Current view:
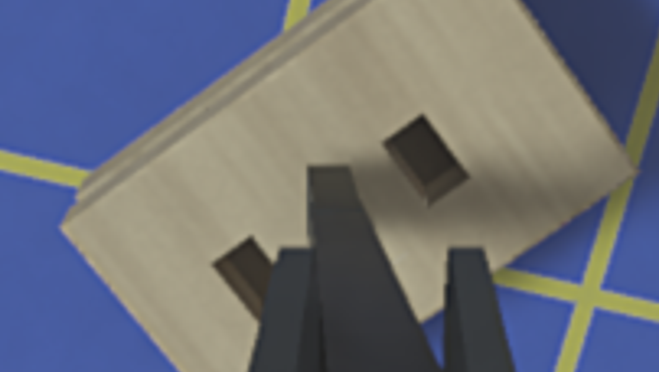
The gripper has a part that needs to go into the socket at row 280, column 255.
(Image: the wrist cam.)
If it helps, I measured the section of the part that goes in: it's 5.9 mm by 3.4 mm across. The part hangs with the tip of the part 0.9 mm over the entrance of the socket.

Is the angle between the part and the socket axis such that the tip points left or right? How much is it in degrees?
4° left
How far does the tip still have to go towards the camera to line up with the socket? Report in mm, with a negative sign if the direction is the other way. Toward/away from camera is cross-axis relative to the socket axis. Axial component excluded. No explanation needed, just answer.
-7.9
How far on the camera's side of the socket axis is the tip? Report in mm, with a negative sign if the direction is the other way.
7.9
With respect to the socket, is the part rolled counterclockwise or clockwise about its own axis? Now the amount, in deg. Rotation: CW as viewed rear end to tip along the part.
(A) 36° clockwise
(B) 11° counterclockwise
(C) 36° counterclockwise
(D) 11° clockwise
A
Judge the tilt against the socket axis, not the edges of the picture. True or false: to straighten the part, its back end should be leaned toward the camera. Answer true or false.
true
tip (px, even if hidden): x=327, y=194
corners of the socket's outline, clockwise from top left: x=210, y=263, x=251, y=234, x=300, y=296, x=259, y=325
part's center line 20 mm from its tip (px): x=348, y=286
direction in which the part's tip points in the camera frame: [-0.10, -0.36, 0.93]
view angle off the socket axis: 19°
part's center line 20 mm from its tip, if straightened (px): x=329, y=275
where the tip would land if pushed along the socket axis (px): x=327, y=191
